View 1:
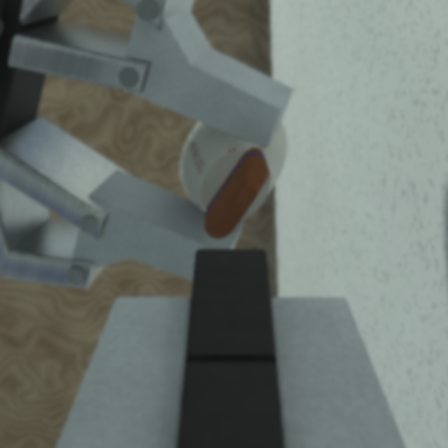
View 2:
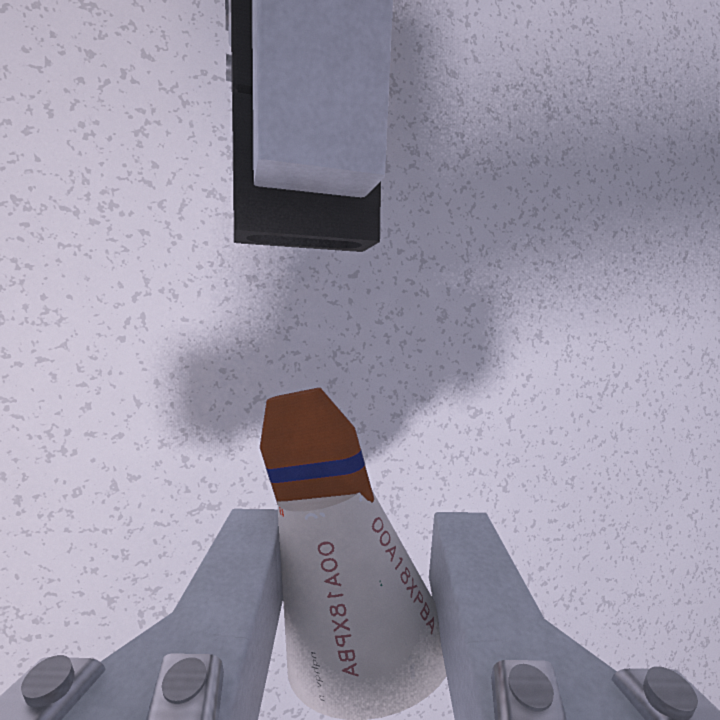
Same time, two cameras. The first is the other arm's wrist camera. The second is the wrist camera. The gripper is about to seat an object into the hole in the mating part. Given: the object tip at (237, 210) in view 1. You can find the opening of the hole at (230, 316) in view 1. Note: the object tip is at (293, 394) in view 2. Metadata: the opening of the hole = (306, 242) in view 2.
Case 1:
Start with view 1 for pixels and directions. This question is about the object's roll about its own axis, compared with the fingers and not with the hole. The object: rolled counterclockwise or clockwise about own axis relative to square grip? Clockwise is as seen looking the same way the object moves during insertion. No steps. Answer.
counterclockwise

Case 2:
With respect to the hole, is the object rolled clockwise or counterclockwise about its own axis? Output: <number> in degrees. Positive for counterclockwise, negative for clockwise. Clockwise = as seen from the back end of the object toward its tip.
34

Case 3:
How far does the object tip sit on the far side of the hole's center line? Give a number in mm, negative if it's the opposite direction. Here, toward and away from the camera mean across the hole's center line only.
-1.9

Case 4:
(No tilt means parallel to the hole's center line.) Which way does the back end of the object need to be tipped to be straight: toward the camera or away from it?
The back end needs to be tipped toward the camera.

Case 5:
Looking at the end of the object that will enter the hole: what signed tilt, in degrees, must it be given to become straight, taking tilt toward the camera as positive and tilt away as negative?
-16°

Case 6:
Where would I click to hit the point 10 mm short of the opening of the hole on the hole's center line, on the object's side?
(230, 270)

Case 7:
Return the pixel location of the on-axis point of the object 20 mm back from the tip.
(235, 183)

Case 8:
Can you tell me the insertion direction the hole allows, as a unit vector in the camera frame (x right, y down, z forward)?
[0.00, 0.35, -0.94]

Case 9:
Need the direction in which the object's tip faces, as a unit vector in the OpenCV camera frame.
[0.01, 0.07, -1.00]

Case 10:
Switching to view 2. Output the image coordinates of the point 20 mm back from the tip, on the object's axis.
(325, 503)

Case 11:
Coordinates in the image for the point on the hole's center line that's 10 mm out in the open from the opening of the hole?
(305, 305)

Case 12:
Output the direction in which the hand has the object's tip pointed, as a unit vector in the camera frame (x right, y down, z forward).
[-0.26, -0.96, -0.15]

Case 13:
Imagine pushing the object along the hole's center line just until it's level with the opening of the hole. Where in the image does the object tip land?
(293, 242)

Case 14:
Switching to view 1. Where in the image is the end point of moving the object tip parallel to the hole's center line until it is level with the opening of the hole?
(239, 305)

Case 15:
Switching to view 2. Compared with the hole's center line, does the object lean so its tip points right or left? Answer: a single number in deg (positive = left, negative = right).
16

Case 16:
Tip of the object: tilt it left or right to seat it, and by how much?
Right by 16°
